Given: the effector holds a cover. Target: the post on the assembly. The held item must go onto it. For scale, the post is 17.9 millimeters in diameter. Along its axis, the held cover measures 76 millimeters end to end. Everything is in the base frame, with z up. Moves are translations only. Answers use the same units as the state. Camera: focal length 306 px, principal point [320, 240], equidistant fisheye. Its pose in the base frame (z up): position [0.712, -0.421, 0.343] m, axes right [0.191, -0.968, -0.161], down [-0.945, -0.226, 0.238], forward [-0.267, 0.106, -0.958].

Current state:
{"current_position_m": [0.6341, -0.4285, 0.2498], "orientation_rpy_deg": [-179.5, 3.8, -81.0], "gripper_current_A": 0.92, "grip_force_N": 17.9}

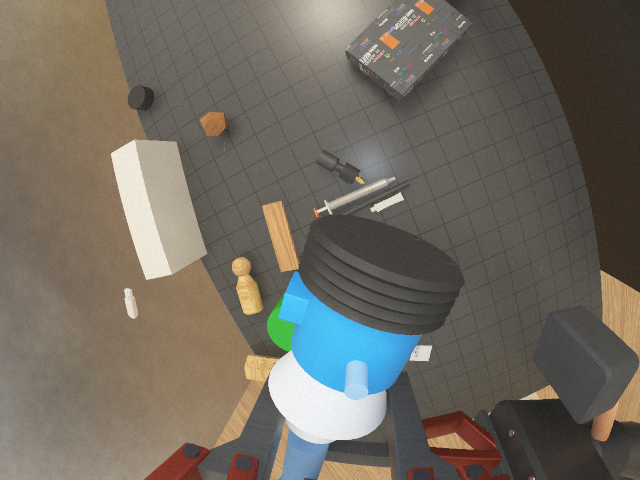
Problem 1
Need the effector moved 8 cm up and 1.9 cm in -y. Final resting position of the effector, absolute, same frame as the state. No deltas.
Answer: [0.6341, -0.4475, 0.3298]
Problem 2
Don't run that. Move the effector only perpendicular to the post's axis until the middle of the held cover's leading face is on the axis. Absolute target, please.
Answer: [0.6341, -0.4277, 0.2499]
